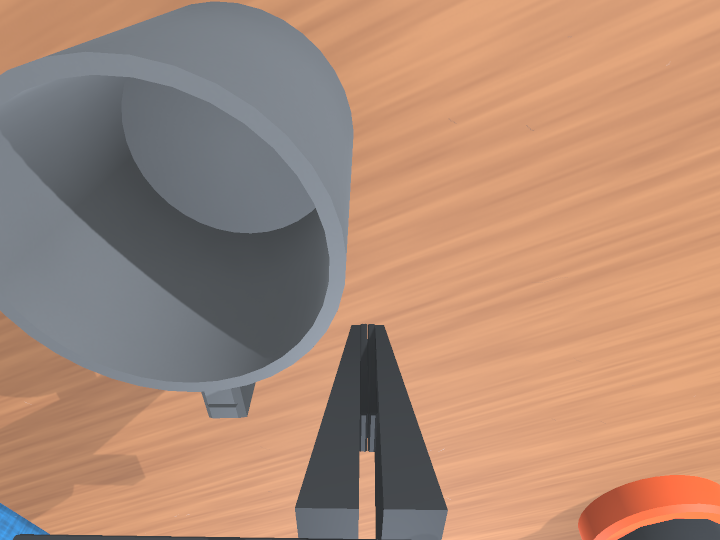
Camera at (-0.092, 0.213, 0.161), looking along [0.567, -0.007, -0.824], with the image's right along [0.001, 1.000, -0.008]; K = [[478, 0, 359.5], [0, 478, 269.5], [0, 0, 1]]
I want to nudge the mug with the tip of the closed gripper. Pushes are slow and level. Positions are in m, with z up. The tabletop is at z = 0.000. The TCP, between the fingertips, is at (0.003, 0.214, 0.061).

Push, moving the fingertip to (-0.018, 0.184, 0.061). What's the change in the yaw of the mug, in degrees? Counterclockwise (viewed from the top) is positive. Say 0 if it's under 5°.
0
